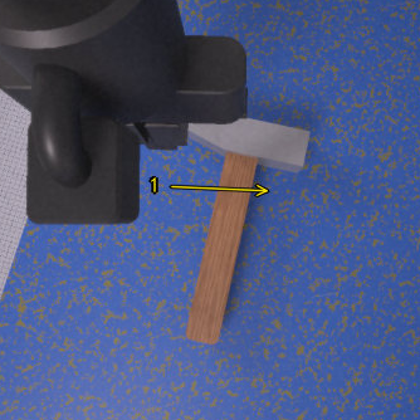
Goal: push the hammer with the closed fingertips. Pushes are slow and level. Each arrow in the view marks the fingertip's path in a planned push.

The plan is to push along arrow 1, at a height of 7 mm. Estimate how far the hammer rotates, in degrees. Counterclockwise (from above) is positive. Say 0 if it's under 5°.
50
